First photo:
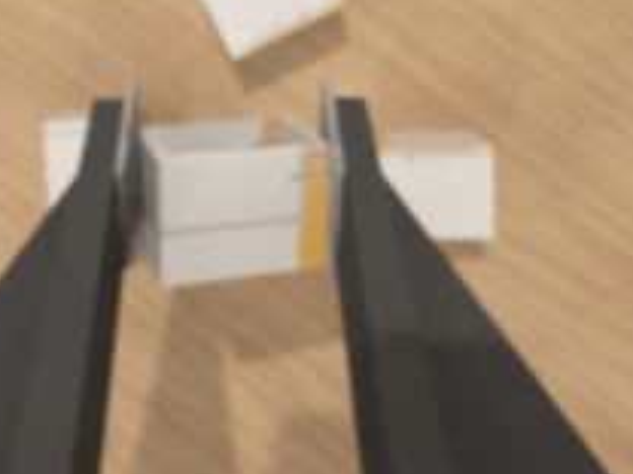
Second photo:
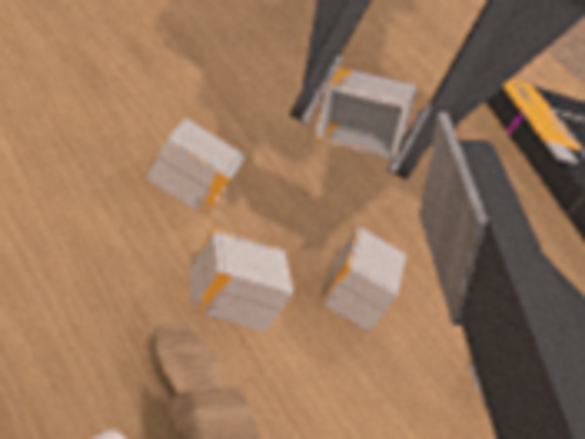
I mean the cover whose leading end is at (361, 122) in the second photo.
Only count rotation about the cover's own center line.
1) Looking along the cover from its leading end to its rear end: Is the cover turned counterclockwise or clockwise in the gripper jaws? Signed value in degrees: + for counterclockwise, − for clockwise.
16
